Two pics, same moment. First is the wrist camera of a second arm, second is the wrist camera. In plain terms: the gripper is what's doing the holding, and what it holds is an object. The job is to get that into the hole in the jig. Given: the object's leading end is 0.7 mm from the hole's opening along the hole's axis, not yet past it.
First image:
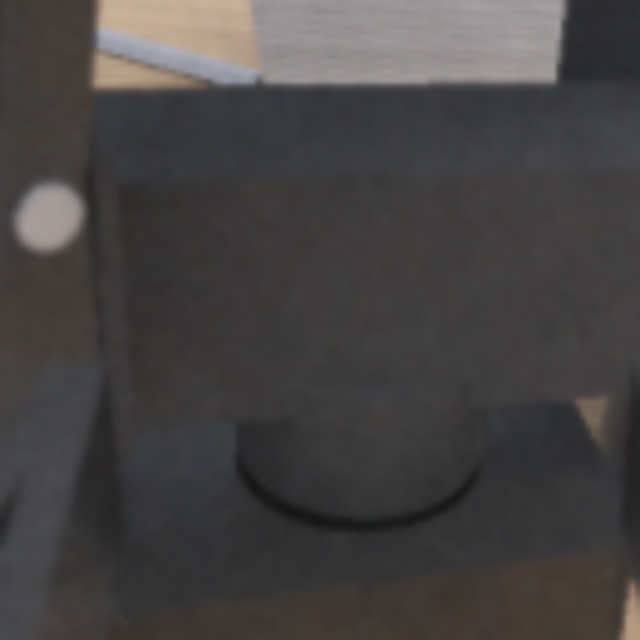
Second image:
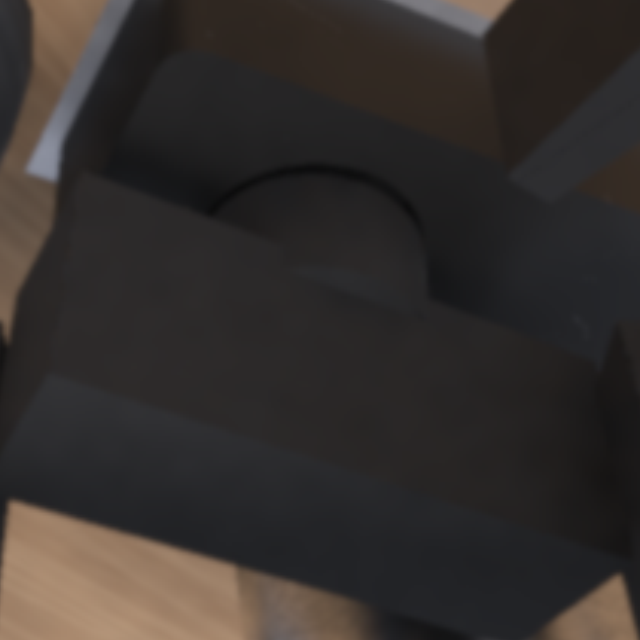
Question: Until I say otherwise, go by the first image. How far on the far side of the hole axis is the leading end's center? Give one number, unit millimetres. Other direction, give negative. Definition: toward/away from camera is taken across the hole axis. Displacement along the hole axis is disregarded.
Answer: 0.0
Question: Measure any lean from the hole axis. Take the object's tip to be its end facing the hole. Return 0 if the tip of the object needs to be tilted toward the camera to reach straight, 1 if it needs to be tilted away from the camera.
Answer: 1
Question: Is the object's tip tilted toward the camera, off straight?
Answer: Yes.
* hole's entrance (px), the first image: [358, 454]
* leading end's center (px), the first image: [358, 448]
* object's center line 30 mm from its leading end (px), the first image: [376, 165]
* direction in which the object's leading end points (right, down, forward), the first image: [-0.11, 0.80, 0.59]
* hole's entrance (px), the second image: [308, 249]
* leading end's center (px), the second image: [309, 255]
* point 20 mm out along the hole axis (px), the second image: [320, 399]
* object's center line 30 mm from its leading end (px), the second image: [310, 492]
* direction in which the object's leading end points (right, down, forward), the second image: [0.05, -0.75, 0.66]
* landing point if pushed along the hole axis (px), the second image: [308, 250]
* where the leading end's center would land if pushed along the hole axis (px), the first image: [358, 454]
